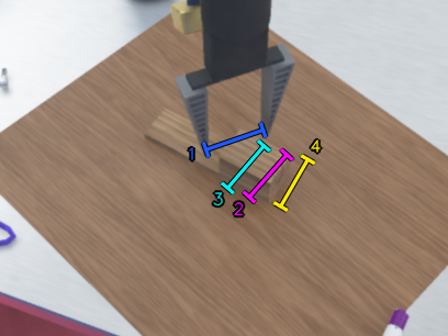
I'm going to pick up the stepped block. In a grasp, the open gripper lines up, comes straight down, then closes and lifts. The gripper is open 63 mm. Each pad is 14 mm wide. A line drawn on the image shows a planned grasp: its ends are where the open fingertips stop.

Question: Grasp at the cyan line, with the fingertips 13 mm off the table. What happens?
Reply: It's held firmly, and lifts cleanly.
